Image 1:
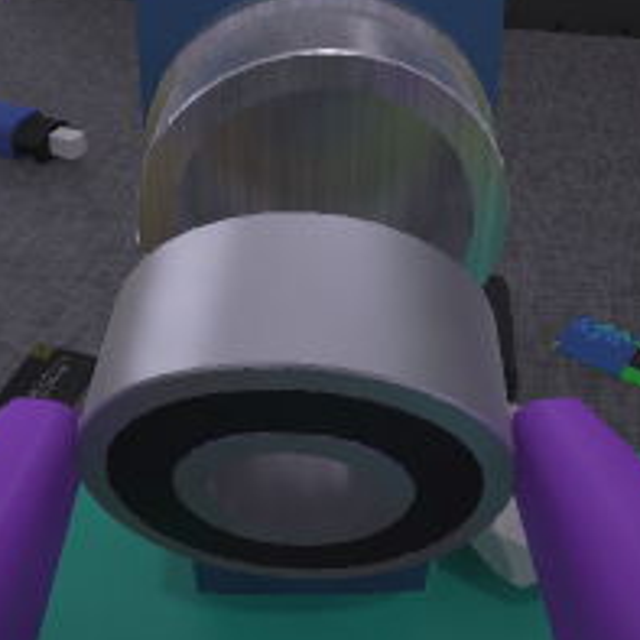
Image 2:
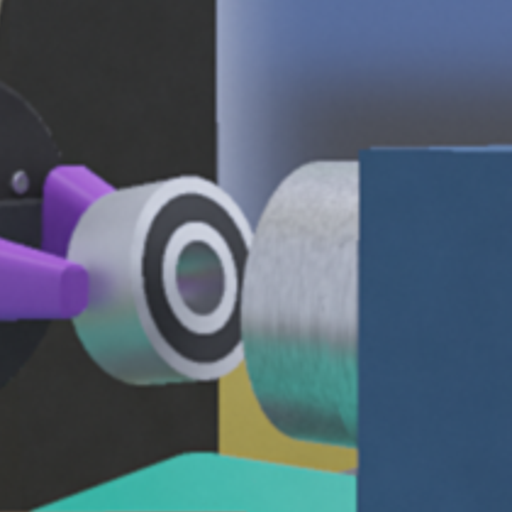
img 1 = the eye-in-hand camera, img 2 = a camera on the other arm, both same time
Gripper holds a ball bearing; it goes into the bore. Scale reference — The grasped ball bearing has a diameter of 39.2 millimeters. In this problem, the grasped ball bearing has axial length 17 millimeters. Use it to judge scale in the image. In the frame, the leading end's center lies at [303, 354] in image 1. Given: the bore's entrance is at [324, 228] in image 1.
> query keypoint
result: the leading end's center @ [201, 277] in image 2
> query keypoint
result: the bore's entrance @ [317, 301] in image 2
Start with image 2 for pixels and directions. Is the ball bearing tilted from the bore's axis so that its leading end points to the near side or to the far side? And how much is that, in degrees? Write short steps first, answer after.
Leading end at [201, 277]
10 mm back along its center line: [162, 283]
If it were straight, that would be at [159, 274]
The difference has a component of 2.7 px to the far side
At about 3.11 px/mm, that's 2.7 / 3.11 = 0.9 mm
Its back end leans asin(0.9 / 10) = 5° that way, so its leading end points to the near side
Answer: 5° to the near side
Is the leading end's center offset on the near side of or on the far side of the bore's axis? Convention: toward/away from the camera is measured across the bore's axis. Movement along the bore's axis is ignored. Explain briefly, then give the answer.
Image 2: leading end at [201, 277], bore at [317, 301]
Image 1: leading end at [303, 354], bore at [324, 228]
Let g be the gap along the axis, d the offset away from image 2's camera, and s the offset downward in image 2
s ≈ -2.6 mm
In image 2 it looks 22.8 mm out along the axis: 0.86 g - 0.5 d = 22.8
In image 1 it looks -2.8 mm across the axis (right is positive): -1.0 d + 0.09 s = -2.8
Solving: g = 28.0 mm, d = 2.6 mm
Answer: Far side
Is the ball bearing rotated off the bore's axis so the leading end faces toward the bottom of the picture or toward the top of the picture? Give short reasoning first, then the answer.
Leading end at [201, 277]
10 mm back along its center line: [162, 283]
If it were straight, that would be at [159, 274]
The difference has a component of 8.2 px toward the bottom of the picture
At about 5.08 px/mm, that's 8.2 / 5.08 = 1.6 mm
Its back end leans asin(1.6 / 10) = 9° that way, so its leading end points toward the top of the picture
Answer: Up
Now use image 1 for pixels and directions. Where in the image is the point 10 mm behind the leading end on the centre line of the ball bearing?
[297, 434]
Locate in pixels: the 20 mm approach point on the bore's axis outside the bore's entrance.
[329, 322]
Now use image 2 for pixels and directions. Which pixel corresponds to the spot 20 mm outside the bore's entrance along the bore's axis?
[226, 293]
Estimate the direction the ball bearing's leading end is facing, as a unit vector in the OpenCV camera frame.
[0.82, -0.11, -0.56]
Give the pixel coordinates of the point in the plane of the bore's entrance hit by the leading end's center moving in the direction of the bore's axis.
[325, 287]
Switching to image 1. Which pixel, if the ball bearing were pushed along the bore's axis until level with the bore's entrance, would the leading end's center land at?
[301, 214]
